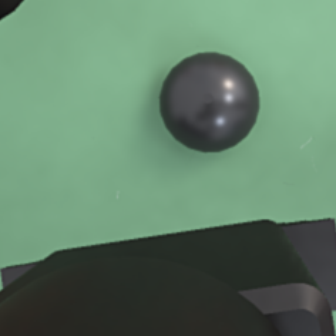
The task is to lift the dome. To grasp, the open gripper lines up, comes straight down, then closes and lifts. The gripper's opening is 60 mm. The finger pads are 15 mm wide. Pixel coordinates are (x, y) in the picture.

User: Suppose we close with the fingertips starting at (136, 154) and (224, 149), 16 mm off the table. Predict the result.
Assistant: A finger hits the dome on the way in.
